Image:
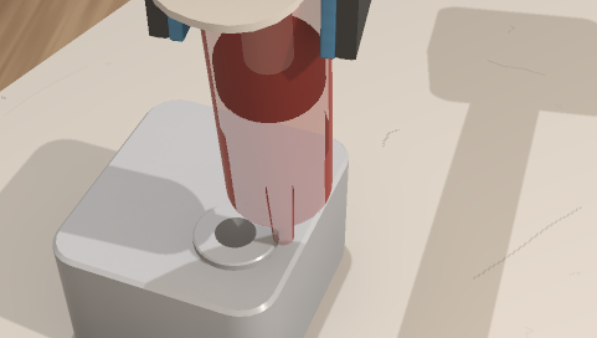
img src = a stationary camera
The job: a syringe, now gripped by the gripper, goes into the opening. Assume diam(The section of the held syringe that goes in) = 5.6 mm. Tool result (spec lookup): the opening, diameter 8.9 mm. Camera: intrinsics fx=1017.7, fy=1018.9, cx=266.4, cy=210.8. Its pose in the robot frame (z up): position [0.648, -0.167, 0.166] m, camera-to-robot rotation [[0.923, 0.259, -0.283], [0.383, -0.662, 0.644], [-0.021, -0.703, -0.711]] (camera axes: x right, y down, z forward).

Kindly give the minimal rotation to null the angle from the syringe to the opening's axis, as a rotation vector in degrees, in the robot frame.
[-12, -3, 0]
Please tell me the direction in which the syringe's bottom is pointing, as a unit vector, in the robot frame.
[-0.05, 0.22, -0.98]
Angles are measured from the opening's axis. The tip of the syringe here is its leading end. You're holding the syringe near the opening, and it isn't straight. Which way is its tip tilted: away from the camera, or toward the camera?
away
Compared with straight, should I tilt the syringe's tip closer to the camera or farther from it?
Closer to the camera.
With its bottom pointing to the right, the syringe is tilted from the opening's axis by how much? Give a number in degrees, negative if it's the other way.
2
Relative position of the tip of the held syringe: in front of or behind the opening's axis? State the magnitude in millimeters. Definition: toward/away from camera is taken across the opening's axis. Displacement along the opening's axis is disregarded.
In front, 2.9 mm
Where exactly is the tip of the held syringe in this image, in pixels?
(283, 236)
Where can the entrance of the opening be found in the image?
(235, 232)
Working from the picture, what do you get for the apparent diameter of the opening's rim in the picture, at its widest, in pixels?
42 px
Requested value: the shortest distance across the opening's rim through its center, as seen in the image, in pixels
30 px
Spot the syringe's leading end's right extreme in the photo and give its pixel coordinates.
(294, 235)
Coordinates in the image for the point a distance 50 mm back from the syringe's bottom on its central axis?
(271, 84)
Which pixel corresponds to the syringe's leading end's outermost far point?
(282, 227)
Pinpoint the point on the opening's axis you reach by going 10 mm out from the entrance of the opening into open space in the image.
(233, 198)
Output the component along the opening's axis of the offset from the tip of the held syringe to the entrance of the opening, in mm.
1.3 mm
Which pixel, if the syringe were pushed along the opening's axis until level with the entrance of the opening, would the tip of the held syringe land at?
(283, 240)
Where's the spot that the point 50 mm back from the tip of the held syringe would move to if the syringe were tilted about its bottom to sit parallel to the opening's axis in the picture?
(280, 40)
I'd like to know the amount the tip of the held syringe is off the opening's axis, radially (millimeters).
10.5 mm
